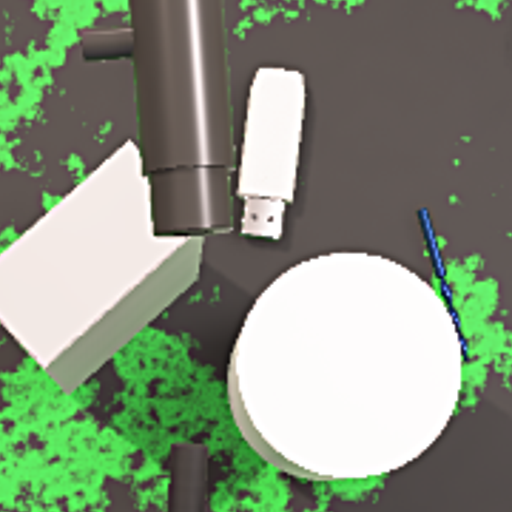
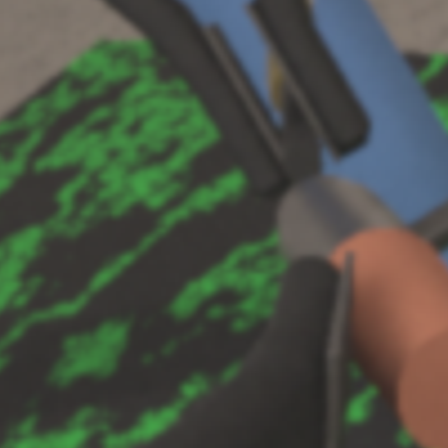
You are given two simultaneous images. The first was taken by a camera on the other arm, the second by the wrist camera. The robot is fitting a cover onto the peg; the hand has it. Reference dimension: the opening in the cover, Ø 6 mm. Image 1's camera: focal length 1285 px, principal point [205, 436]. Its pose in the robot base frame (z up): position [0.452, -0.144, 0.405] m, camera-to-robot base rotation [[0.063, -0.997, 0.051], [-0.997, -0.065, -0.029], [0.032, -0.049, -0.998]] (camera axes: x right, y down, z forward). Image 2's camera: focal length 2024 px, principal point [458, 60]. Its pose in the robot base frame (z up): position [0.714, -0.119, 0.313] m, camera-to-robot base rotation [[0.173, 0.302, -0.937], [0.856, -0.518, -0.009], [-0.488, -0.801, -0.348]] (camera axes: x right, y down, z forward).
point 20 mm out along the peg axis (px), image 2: [306, 200]
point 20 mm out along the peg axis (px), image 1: [199, 307]
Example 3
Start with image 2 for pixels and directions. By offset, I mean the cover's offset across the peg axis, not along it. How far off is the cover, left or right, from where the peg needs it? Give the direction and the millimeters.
2.0 mm right
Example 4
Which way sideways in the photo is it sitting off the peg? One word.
right
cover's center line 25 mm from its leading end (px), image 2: [363, 269]
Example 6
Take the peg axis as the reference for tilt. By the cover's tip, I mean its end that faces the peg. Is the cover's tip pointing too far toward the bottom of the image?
Yes
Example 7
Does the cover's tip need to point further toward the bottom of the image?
No
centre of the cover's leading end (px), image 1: [193, 233]
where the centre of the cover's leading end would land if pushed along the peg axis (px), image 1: [179, 443]
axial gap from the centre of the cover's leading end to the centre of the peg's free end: 30.5 mm
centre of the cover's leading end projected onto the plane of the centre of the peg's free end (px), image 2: [318, 165]
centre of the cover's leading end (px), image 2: [324, 222]
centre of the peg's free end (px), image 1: [190, 445]
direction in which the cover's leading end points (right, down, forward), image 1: [0.07, 0.99, 0.08]
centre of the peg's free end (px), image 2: [303, 164]
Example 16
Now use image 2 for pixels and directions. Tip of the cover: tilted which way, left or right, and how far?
8° to the left
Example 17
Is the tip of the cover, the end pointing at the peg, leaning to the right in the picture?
No
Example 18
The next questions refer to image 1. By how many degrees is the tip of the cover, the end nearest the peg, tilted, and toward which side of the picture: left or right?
8° to the right
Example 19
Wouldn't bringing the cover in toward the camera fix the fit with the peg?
Yes
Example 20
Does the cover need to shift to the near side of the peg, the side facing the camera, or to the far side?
near
